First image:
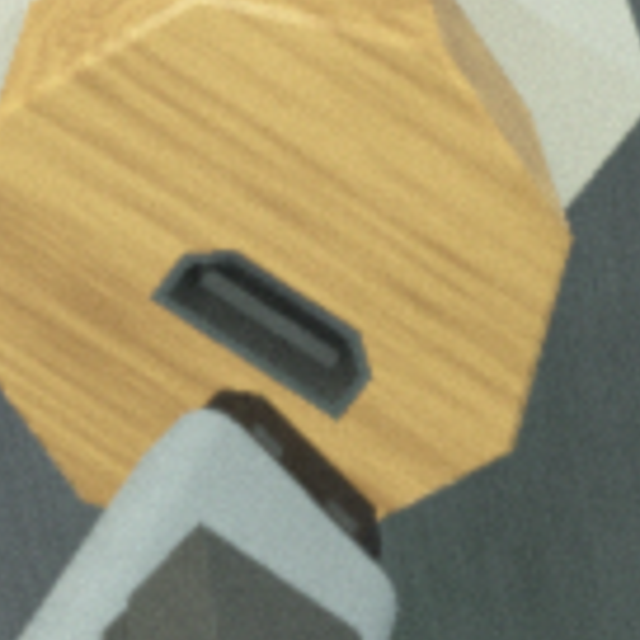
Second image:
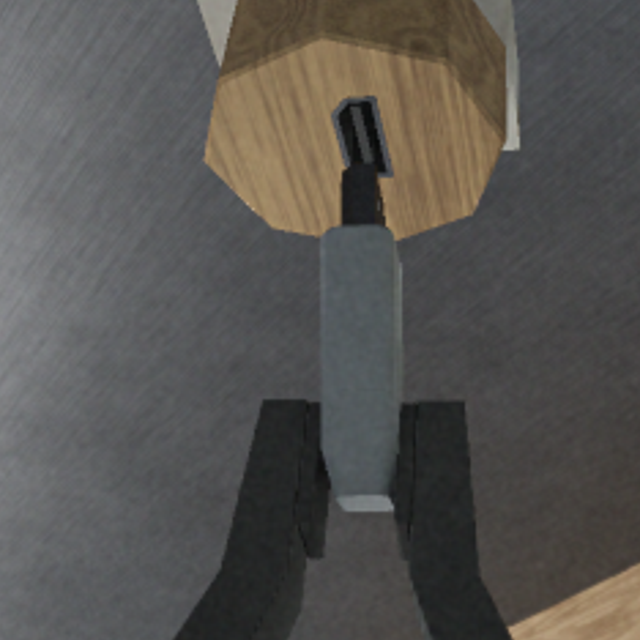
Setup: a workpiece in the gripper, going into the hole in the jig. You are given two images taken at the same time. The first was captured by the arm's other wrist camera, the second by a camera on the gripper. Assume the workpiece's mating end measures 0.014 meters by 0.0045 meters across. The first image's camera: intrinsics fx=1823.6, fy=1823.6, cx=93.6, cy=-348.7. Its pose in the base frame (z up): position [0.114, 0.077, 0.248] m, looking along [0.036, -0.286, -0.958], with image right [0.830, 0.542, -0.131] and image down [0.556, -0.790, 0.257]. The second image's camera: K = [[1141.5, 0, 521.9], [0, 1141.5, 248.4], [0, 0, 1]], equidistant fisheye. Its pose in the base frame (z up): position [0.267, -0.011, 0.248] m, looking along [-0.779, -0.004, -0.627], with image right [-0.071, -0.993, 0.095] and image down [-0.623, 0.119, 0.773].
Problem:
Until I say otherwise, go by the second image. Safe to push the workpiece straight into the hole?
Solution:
Not yet. Swing the workpiece's rear end 5° to the left and 16° toward the viewer, pivoting on its leading end. Twist it 5° anticlockwise, as seen from its rear end. Shift the workpiece 1 mm to the left and 3 mm away from the viewer. Then slide it straight in.
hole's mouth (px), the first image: (270, 325)
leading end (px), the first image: (296, 470)
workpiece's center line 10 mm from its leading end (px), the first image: (258, 548)
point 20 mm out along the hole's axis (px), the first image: (271, 510)
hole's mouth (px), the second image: (361, 139)
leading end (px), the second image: (363, 185)
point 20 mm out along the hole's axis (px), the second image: (350, 250)
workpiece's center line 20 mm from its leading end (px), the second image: (363, 331)
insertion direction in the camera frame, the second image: [-0.02, -0.78, 0.63]
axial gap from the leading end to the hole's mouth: 12 mm
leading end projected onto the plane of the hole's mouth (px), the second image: (369, 122)
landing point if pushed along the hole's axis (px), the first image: (293, 365)
